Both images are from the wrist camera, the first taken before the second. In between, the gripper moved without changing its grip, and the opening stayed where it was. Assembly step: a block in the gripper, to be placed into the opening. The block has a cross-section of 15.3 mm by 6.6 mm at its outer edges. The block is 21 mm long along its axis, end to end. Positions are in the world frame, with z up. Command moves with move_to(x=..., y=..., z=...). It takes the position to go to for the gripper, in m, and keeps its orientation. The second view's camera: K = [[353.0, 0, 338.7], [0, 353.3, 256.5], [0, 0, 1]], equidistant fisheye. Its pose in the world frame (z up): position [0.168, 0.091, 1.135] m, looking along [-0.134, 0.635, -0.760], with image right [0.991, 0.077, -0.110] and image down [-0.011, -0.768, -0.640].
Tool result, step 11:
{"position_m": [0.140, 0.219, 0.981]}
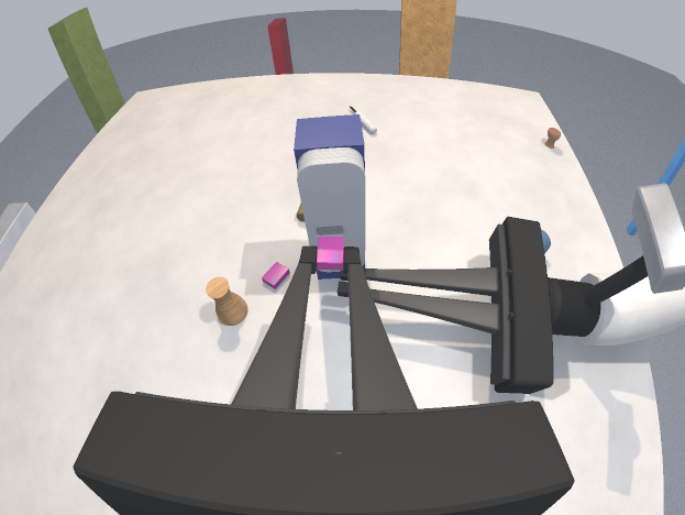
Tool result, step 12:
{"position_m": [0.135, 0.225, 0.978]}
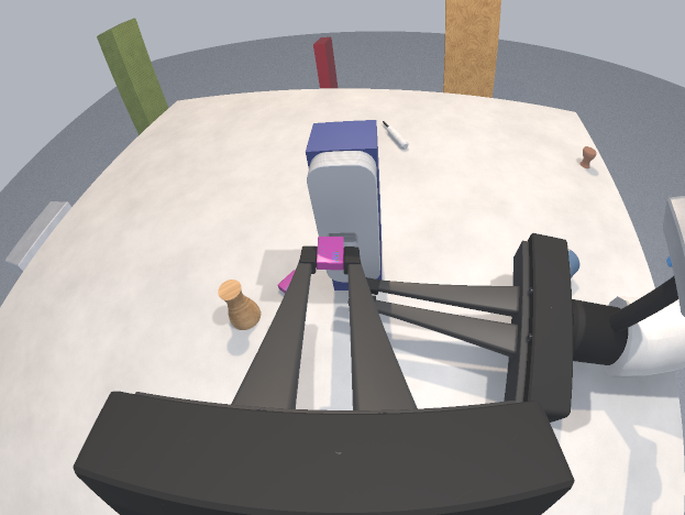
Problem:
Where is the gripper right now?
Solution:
[0.135, 0.225, 0.978]

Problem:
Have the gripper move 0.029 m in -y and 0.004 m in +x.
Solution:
move_to(x=0.139, y=0.196, z=0.978)
